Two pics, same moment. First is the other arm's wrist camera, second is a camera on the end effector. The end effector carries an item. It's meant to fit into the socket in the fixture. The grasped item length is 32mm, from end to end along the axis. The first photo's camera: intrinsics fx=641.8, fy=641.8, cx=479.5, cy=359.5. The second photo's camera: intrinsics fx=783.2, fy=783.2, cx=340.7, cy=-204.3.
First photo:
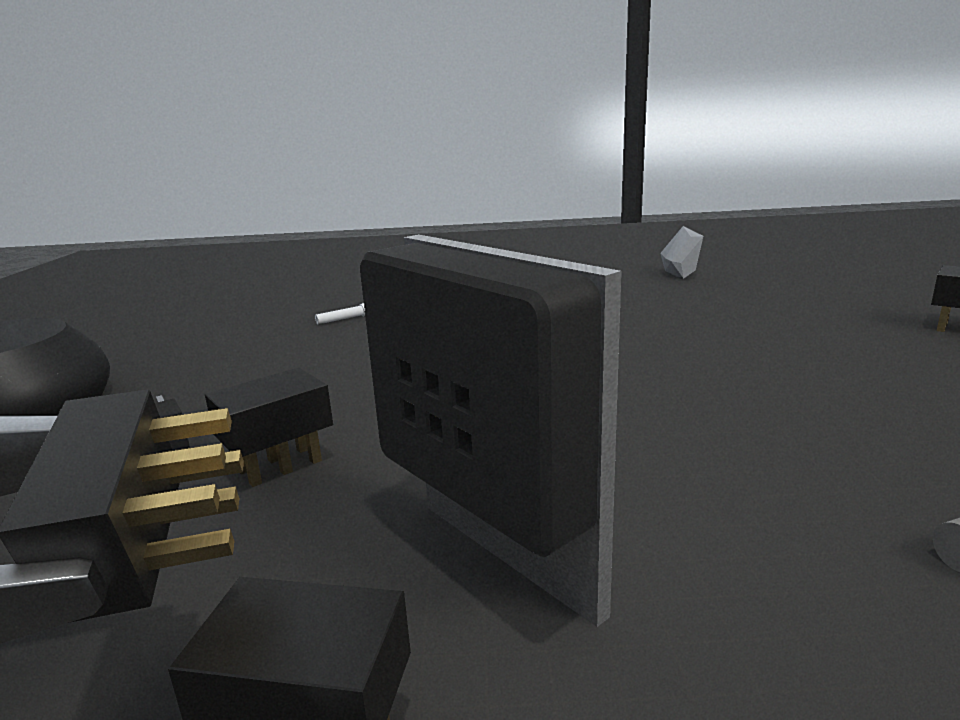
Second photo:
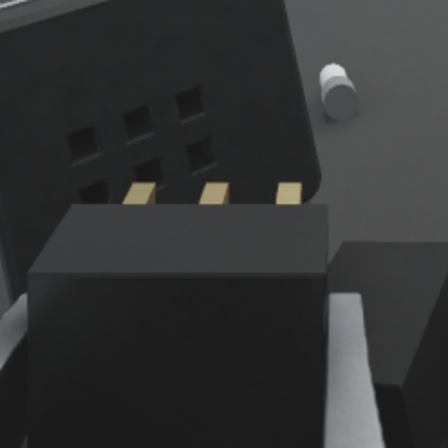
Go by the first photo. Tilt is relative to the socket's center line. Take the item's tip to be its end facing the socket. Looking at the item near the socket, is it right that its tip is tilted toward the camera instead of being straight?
Yes
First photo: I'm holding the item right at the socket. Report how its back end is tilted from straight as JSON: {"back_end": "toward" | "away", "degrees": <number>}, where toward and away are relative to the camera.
{"back_end": "away", "degrees": 25}
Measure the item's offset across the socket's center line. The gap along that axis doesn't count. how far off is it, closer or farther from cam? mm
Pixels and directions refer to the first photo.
closer, 0.8 mm
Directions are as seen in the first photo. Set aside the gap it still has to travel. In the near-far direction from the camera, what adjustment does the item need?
Move it farther from the camera.
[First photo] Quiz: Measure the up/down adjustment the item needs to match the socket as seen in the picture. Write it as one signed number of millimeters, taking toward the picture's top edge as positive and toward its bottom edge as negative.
-0.9 mm
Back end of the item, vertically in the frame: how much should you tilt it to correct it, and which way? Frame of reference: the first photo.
12°, down
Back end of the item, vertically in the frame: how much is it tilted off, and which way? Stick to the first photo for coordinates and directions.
12°, up
